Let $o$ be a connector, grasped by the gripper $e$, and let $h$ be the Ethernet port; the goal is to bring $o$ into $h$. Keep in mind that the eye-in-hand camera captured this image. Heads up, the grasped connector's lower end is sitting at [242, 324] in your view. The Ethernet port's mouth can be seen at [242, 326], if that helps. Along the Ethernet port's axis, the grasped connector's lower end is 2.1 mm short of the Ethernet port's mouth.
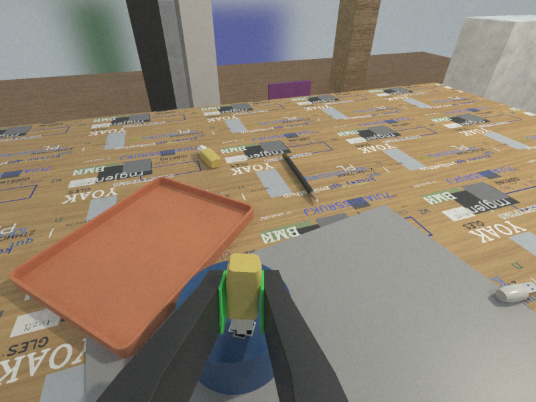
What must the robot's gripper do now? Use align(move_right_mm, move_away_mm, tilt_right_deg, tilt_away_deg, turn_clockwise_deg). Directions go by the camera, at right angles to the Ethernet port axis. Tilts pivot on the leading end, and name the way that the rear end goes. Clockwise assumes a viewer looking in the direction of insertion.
align(-0.1, 0.0, -4, 1, 13)
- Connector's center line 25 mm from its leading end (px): [243, 296]
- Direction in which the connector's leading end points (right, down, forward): [-0.07, 0.80, 0.60]
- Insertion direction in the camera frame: [0.00, 0.81, 0.59]
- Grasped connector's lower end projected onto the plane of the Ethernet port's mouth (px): [242, 326]
